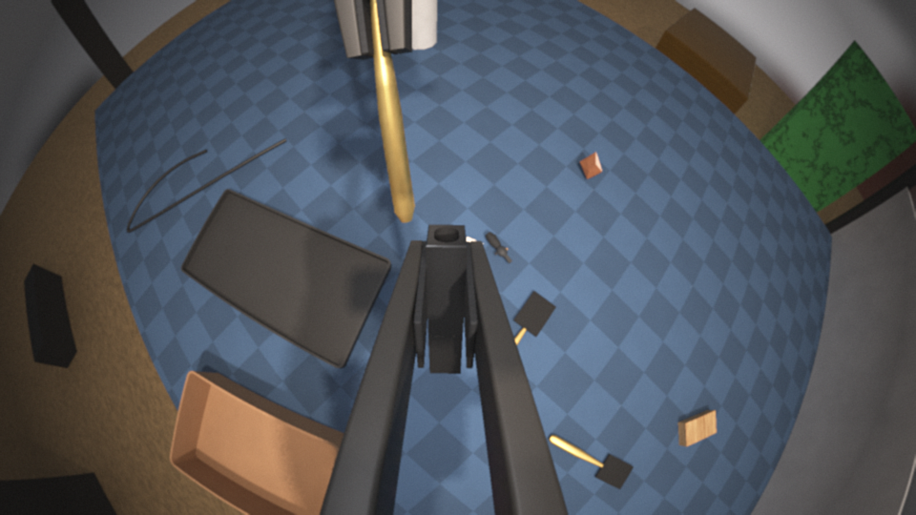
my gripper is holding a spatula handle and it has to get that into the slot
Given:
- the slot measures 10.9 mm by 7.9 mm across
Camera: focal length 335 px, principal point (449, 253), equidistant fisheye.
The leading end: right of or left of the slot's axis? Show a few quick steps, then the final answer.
Leading end at (406, 219), slot at (446, 234)
Gap along the axis ≈ 0.4 mm
Pushed straight in, it lands at (406, 220)
Its miss has a component of 39.5 px left
Scale that way ≈ 3.05 px/mm
Offset = 39.5 / 3.05 = 13.0 mm
=> Left
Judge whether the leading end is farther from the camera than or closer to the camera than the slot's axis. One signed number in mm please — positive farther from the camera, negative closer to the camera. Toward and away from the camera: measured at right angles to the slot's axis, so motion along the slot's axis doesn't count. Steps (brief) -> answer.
Leading end at (406, 219), slot at (446, 234)
Gap along the axis ≈ 0.4 mm
Pushed straight in, it lands at (406, 220)
Its miss has a component of 15.3 px farther from the camera
Scale that way ≈ 1.3 px/mm
Offset = 15.3 / 1.3 = 11.8 mm
=> 11.8
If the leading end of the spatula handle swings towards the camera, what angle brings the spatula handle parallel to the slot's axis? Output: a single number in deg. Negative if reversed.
0
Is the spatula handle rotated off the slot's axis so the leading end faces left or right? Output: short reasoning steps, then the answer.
Leading end at (406, 219)
50 mm back along its center line: (384, 70)
If it were straight, that would be at (402, 68)
The difference has a component of 18.1 px left
At about 3.32 px/mm, that's 18.1 / 3.32 = 5.5 mm
Its tail end leans asin(5.5 / 50) = 6° that way, so its leading end points right
=> Right
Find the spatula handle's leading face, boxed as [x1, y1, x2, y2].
[400, 215, 412, 222]
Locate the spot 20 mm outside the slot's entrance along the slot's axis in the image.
(447, 172)
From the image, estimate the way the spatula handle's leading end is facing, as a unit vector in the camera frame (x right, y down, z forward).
[0.09, 0.86, 0.50]
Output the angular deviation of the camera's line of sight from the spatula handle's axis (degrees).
66 deg
